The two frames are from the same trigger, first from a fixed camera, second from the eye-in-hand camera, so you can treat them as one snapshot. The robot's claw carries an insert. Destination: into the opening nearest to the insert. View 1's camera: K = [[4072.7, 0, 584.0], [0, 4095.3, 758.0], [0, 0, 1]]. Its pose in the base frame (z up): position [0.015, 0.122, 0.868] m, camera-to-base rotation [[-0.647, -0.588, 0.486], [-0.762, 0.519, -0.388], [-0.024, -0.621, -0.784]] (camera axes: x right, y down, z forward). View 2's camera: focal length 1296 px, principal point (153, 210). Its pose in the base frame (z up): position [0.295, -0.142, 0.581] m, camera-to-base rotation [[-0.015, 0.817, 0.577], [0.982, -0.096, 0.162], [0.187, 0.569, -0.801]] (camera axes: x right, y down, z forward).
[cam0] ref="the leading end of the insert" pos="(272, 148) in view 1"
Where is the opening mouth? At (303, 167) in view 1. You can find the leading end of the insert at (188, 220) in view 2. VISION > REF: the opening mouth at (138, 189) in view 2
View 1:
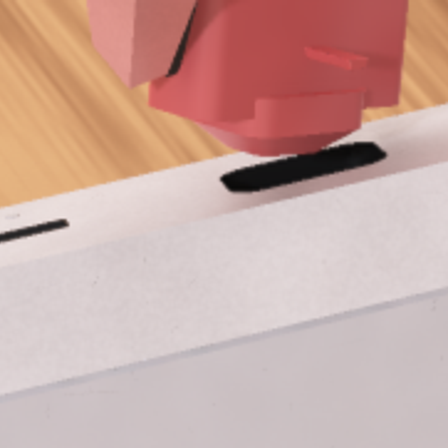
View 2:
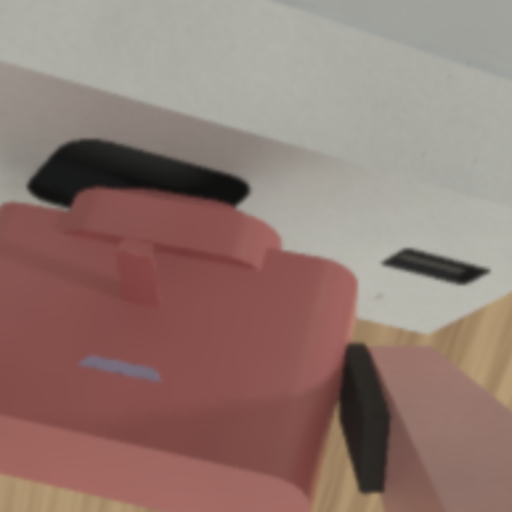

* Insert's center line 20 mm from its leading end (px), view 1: (283, 8)
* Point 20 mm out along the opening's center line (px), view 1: (274, 31)
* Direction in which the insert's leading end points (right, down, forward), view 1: [-0.11, 0.94, 0.34]
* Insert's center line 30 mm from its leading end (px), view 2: (108, 460)
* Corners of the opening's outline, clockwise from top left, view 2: (72, 130), (265, 183), (194, 240), (15, 195)
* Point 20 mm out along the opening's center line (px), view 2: (129, 355)
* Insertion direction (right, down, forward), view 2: [0.04, -0.90, 0.44]
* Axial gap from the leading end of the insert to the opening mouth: 4.6 mm
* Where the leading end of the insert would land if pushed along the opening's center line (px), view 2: (189, 183)
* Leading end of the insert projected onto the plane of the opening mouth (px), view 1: (278, 179)
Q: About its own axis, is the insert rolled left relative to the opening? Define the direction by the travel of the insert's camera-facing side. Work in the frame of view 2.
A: Yes
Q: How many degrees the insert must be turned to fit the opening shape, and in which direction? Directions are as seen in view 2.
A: 32.4° clockwise
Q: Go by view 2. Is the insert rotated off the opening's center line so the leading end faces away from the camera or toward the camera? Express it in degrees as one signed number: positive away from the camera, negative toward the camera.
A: 9.1
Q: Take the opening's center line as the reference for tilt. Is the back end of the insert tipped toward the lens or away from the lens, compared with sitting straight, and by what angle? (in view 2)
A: Toward the lens, 9.1°
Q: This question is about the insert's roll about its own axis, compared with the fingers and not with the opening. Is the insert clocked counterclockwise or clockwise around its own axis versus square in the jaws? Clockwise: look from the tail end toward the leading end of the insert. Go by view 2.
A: Counterclockwise
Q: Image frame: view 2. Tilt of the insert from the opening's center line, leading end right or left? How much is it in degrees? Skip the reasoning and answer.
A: Right, 13.7 degrees
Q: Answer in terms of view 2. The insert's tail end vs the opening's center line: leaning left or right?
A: Left
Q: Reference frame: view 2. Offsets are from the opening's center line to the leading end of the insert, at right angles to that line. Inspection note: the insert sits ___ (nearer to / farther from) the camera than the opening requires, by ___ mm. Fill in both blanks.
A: Nearer to, 2.0 mm
